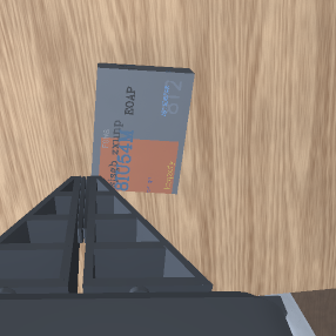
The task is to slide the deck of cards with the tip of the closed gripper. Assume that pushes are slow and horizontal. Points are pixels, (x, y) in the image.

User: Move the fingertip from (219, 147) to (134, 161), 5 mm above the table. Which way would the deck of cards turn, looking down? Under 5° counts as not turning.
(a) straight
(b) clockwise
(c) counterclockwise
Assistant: b
